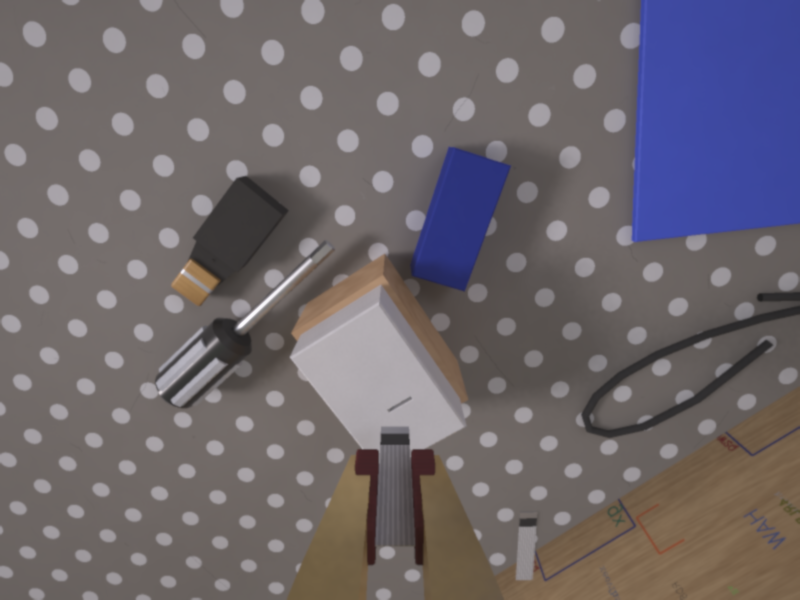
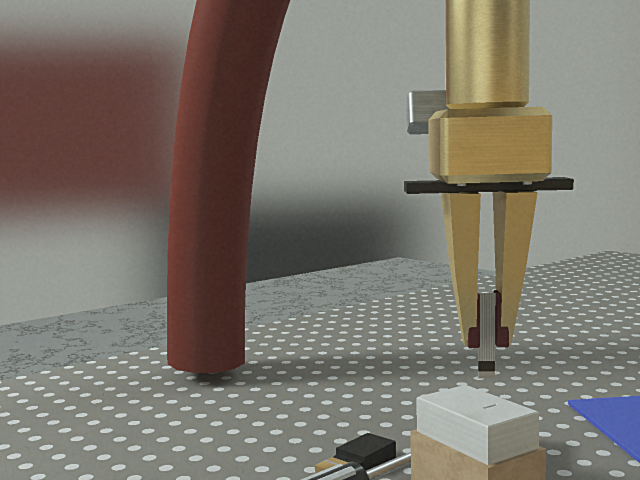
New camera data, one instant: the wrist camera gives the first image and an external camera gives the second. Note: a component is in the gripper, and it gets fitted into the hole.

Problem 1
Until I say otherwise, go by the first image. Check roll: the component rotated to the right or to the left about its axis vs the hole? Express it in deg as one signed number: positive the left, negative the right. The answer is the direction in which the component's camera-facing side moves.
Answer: -33
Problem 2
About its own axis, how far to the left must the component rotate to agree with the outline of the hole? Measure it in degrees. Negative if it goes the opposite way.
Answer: 33
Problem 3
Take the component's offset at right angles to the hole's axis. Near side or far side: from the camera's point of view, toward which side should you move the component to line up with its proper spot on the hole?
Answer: Far side
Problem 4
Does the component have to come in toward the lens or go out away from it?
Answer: out
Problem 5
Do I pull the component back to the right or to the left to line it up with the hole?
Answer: right
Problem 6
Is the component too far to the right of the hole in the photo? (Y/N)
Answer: N
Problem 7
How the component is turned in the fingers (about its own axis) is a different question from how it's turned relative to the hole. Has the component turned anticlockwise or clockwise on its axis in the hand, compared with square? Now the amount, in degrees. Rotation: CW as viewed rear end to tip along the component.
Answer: 0 deg
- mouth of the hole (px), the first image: (400, 404)
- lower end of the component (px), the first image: (395, 427)
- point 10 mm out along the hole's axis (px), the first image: (400, 419)
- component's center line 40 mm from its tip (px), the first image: (395, 517)
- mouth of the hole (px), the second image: (490, 406)
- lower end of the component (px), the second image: (486, 378)
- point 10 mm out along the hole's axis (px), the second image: (490, 389)
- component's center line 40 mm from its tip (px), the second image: (486, 308)
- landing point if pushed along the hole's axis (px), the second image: (486, 405)
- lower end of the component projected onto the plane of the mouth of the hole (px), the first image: (395, 402)
